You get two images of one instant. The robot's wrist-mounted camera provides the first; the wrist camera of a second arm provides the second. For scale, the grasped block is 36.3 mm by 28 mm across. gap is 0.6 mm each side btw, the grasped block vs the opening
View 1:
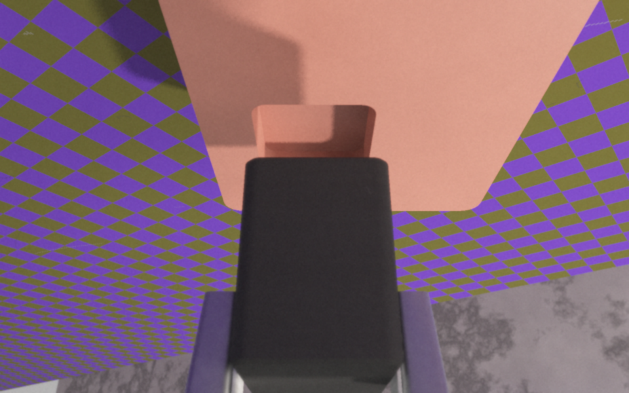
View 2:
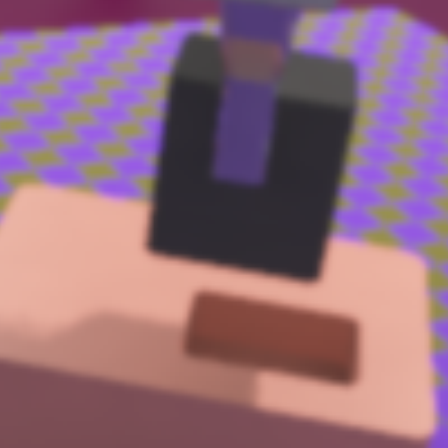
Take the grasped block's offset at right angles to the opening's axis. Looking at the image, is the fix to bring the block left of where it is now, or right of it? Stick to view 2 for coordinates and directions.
The fix is to bring it right.

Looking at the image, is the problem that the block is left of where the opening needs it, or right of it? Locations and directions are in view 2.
It's left of it.
